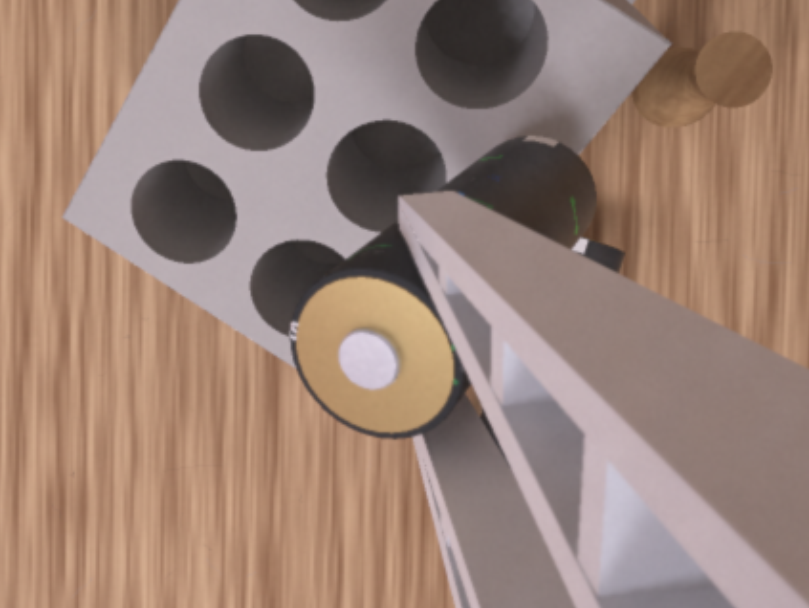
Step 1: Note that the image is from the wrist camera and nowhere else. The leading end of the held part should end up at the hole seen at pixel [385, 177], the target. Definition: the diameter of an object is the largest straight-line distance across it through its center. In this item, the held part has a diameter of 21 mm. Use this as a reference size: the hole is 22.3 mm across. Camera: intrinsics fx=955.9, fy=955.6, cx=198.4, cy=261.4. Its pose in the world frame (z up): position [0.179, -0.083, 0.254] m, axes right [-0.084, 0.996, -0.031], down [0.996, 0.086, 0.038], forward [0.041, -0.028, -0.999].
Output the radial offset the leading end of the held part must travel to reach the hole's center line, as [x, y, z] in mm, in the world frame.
[2.0, -24.6, -6.1]

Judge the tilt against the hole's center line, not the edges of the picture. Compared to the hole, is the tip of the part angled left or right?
Right.

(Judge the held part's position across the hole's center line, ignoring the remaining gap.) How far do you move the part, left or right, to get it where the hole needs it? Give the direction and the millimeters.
25.4 mm left

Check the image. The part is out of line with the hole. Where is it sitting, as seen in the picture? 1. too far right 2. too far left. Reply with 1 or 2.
1

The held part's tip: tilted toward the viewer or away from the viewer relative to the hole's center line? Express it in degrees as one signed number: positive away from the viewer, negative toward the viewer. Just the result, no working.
+2

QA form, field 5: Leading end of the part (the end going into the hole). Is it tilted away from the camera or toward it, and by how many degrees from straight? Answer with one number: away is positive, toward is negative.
2°

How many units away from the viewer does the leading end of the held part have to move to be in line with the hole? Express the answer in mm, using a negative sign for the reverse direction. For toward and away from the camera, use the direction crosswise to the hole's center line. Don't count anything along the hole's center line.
+1.0

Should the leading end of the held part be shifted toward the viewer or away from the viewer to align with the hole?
Away

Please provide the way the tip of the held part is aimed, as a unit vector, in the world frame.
[-0.32, 0.48, -0.81]

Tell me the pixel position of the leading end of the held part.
(531, 196)

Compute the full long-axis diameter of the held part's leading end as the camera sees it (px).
127 px

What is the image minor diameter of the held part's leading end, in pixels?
118 px

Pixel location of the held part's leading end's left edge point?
(470, 189)

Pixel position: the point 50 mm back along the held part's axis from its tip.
(431, 296)

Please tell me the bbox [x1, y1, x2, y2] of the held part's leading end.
[470, 135, 597, 254]

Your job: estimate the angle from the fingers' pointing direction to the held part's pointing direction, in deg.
32°

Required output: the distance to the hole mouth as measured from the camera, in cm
18.4 cm

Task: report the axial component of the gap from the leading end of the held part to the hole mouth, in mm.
11.1 mm

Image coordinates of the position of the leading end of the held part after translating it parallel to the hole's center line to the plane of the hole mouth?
(528, 176)

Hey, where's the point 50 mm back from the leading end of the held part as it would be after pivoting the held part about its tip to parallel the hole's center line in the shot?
(554, 326)
